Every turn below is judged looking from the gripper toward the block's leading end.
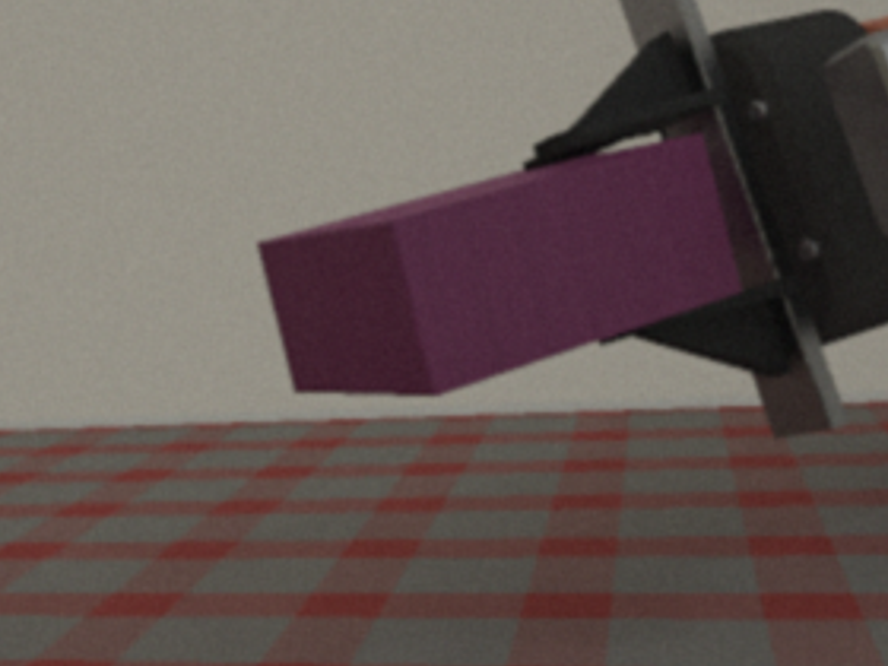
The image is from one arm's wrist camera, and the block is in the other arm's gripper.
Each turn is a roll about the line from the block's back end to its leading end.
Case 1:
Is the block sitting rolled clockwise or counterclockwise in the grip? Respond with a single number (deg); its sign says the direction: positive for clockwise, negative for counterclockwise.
-9
